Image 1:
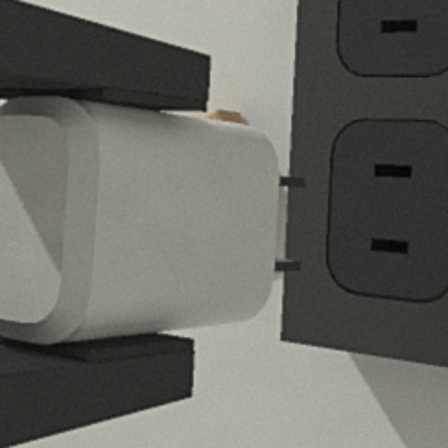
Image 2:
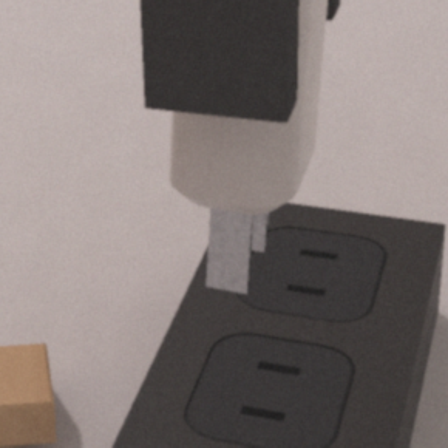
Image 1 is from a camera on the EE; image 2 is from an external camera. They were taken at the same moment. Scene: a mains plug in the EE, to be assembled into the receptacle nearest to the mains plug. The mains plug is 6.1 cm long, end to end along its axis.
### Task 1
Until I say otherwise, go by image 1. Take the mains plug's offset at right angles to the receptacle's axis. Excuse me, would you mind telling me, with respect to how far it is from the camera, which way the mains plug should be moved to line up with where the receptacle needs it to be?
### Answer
Nearer the camera
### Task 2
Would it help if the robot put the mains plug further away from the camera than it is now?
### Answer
No
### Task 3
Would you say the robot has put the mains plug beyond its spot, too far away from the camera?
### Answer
Yes
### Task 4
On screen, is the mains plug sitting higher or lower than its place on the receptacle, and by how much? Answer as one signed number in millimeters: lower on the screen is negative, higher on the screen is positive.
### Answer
-3 mm
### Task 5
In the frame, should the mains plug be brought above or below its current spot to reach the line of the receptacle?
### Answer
Above
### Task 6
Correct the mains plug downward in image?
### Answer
No
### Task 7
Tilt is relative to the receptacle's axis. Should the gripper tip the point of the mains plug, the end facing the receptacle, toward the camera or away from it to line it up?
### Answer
Toward the camera
